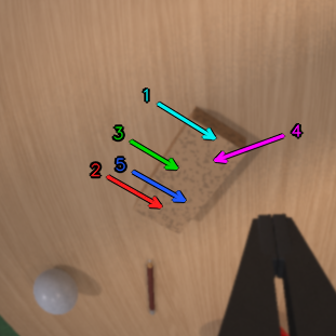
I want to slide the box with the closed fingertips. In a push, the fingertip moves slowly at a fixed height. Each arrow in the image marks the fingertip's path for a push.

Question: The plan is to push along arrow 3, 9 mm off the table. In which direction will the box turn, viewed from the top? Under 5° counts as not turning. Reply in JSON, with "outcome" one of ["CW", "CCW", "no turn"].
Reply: {"outcome": "no turn"}
